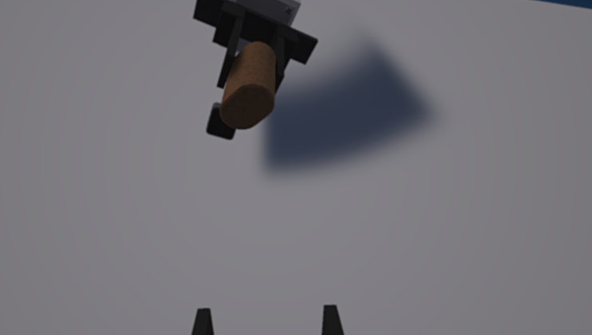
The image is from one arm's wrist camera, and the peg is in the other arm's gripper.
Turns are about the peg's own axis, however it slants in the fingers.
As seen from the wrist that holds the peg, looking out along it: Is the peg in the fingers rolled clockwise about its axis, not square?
no
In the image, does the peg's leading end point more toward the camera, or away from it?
toward
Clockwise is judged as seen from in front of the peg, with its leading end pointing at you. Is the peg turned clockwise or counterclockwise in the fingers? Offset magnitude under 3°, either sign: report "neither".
clockwise
